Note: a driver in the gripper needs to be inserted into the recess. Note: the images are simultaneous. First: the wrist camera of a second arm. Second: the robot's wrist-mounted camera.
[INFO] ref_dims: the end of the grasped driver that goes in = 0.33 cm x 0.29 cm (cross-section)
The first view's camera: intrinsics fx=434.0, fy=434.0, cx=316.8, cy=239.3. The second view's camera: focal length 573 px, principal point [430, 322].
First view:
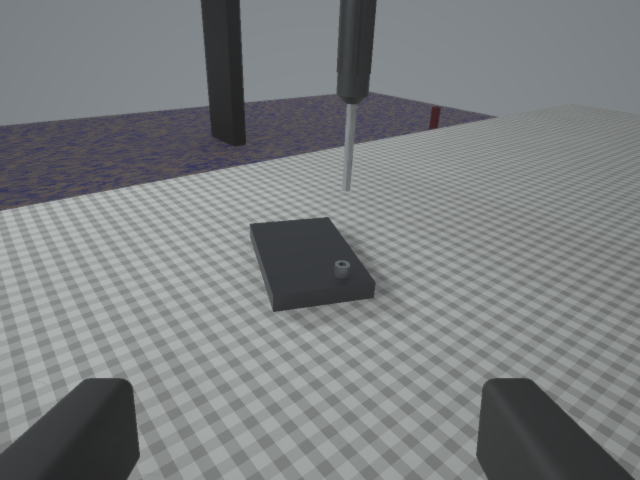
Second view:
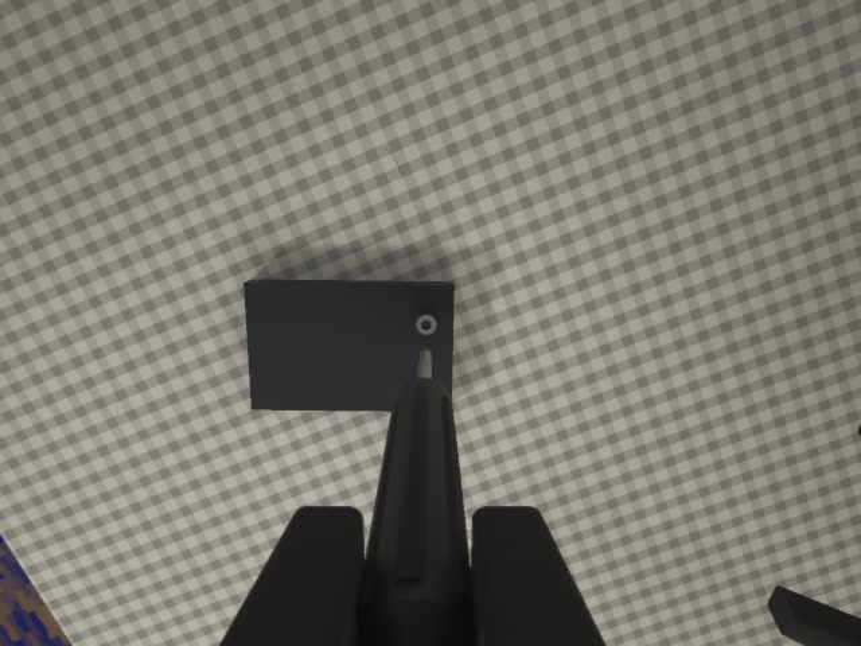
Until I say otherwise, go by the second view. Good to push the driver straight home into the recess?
Yes. It's lined up and straight, so push it straight in.
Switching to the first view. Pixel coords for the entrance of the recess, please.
[342, 264]
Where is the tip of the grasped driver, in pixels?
[346, 190]
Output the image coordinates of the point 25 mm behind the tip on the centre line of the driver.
[350, 124]
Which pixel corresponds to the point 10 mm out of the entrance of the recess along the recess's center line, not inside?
[343, 242]
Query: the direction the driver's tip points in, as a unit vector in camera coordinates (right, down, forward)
[-0.03, 0.89, 0.46]
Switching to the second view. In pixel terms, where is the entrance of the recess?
[426, 324]
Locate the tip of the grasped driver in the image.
[425, 355]
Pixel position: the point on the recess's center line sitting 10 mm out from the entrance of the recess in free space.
[426, 332]
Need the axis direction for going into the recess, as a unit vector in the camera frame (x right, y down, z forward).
[0.00, -0.22, 0.98]
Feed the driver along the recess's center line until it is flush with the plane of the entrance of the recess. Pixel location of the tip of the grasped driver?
[426, 326]
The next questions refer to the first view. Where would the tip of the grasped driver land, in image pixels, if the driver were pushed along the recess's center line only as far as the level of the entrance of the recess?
[341, 264]
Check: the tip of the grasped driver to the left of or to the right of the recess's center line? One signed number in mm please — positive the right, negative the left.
0
